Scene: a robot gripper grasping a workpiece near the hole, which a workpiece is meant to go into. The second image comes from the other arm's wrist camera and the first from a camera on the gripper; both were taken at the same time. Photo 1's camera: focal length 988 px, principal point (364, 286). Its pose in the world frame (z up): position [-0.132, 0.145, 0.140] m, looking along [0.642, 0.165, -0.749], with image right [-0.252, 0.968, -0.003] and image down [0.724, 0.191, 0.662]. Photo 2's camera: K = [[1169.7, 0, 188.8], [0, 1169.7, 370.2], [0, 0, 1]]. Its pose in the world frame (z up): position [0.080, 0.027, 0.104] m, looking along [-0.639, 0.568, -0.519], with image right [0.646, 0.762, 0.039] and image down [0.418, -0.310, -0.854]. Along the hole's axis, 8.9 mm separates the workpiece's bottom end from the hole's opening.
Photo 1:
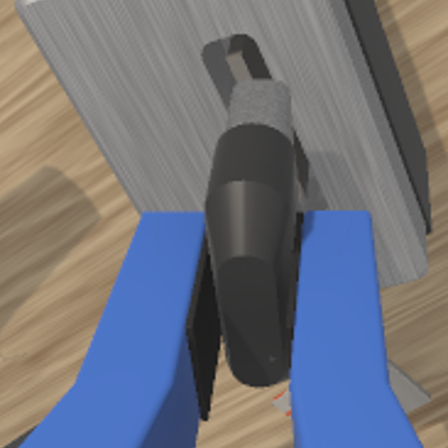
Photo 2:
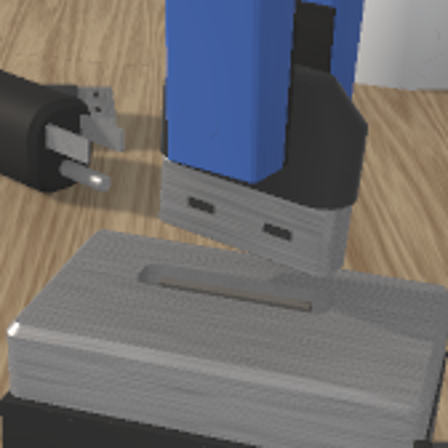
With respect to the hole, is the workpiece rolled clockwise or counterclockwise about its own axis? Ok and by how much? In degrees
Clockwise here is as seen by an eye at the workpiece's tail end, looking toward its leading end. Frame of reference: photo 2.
Clockwise, 18 degrees
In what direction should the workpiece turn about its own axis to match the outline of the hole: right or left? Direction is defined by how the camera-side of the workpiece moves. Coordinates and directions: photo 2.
Right
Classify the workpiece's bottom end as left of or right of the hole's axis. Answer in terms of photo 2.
Right
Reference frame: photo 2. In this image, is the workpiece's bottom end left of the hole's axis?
No
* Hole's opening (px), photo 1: (268, 135)
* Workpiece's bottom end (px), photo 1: (269, 178)
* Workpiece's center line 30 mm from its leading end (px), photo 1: (252, 325)
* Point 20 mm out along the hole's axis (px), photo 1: (256, 216)
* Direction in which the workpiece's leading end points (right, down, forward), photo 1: [0.00, -0.69, 0.73]
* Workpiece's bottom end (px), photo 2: (248, 241)
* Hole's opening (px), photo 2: (234, 288)
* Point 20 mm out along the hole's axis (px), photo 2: (242, 177)
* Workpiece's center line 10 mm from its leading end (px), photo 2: (254, 185)
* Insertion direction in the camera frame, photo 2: [-0.04, 0.85, 0.52]
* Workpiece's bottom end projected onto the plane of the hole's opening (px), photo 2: (245, 289)
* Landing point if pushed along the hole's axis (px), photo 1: (273, 144)
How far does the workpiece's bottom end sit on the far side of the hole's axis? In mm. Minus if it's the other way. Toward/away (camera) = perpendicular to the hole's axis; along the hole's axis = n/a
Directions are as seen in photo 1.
+1.5
